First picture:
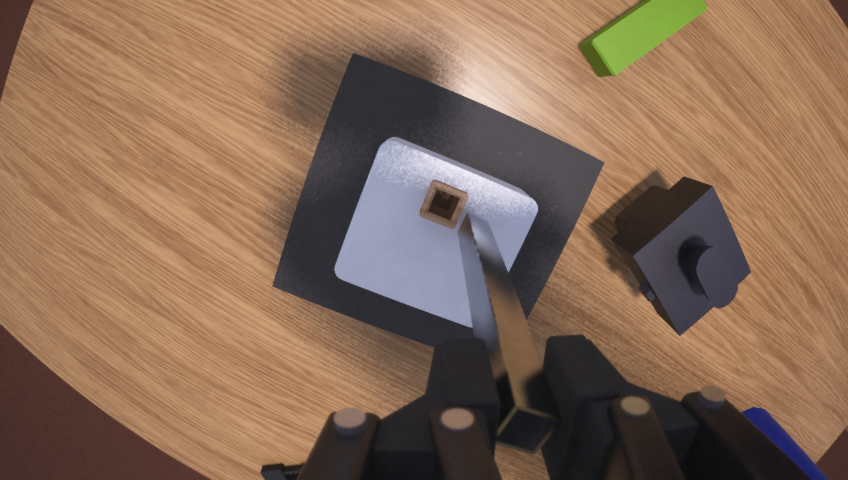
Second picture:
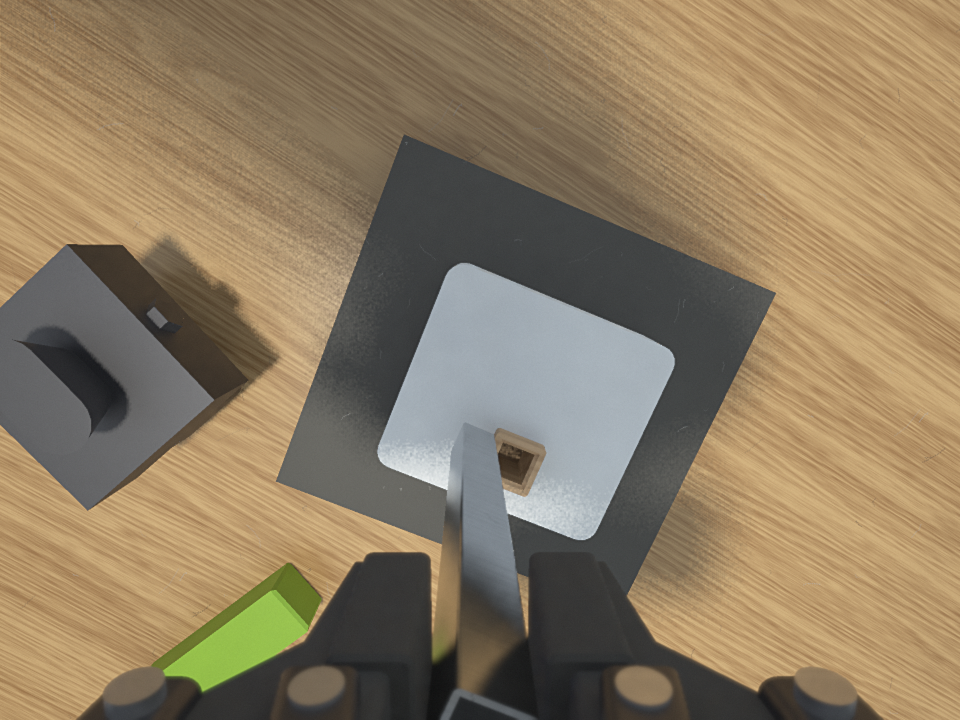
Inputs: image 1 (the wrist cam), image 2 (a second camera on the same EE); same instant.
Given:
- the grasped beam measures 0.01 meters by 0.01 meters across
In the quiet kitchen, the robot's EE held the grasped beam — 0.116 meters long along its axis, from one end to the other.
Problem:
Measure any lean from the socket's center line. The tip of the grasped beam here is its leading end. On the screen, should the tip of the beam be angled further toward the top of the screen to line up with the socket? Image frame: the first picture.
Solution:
No

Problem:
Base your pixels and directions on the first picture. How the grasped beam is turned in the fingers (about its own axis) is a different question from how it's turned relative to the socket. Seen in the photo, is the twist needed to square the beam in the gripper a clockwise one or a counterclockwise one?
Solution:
It's a counterclockwise twist.

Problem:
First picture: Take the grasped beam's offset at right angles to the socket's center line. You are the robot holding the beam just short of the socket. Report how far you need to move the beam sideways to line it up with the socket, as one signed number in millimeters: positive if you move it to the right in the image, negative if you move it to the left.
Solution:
-12 mm

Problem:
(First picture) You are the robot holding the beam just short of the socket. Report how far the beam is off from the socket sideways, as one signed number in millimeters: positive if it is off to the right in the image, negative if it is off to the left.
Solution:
+12 mm

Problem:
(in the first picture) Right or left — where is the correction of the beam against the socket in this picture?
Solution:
Left

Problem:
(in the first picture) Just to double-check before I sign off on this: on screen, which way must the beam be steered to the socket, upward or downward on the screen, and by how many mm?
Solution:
Upward, 8 mm

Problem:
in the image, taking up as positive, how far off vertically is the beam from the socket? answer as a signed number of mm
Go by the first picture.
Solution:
-8 mm

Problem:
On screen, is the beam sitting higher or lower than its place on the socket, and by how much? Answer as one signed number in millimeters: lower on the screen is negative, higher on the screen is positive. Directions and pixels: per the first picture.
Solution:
-8 mm
